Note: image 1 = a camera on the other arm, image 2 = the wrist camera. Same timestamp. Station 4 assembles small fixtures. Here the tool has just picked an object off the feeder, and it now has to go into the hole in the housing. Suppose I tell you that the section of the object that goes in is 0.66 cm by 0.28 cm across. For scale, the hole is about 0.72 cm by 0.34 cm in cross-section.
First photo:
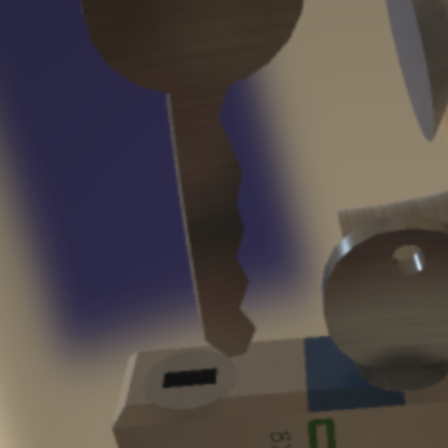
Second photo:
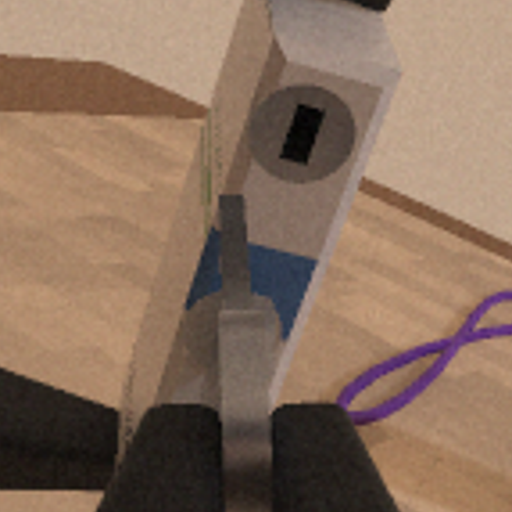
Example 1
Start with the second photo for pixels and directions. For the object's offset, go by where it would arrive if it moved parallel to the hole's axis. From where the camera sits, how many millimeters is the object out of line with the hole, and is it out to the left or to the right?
9.0 mm, to the left
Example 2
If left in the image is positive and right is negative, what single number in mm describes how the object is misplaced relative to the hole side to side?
+9.0 mm
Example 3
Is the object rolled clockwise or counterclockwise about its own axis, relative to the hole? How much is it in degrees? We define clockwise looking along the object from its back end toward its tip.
counterclockwise, 18°
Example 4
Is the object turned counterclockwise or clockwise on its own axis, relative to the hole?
counterclockwise
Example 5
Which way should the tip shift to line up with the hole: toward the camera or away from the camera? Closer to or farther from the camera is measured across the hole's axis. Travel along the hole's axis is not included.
toward
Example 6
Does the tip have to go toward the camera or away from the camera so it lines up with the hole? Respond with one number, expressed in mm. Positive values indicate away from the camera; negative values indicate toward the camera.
-4.1
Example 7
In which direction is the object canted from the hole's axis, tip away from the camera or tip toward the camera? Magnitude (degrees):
0°
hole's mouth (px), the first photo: [189, 378]
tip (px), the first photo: [234, 349]
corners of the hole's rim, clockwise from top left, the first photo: [164, 372], [217, 368], [215, 384], [161, 388]
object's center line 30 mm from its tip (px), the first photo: [202, 95]
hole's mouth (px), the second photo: [302, 134]
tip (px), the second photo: [231, 209]
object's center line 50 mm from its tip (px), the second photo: [247, 501]
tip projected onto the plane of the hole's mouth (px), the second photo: [229, 175]
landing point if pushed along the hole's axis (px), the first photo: [243, 406]
